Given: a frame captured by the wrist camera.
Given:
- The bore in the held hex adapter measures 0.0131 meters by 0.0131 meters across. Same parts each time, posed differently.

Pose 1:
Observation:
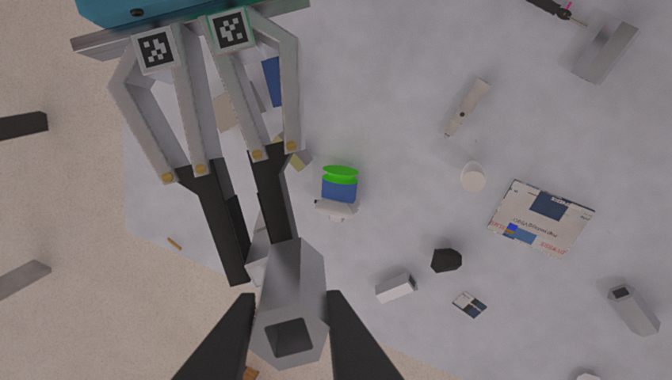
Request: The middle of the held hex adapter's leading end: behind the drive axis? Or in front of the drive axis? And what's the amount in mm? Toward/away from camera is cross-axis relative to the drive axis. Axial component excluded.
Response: 7.8 mm in front
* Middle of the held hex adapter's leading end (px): (293, 263)
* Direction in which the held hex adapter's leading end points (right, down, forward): [-0.07, -0.32, 0.95]
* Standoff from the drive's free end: 2.1 mm

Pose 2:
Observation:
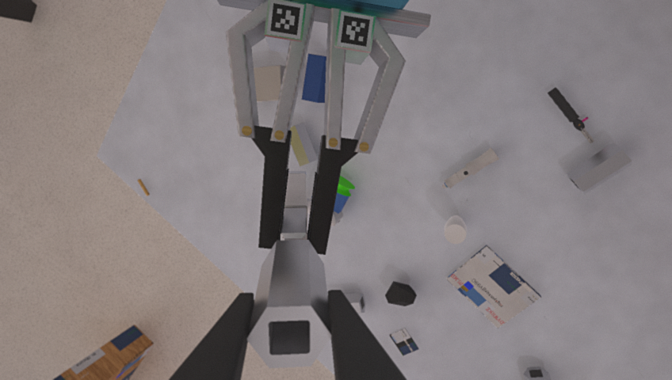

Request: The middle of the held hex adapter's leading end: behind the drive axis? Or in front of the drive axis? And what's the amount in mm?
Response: 0.0 mm
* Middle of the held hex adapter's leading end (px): (293, 264)
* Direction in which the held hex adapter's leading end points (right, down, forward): [-0.08, -0.31, 0.95]
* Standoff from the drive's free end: 16.9 mm

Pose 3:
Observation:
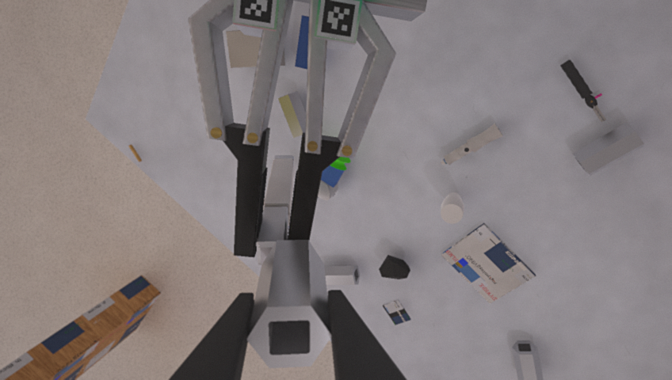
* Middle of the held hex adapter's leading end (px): (293, 264)
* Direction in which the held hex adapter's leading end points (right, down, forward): [-0.08, -0.31, 0.95]
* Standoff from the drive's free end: 6.7 mm
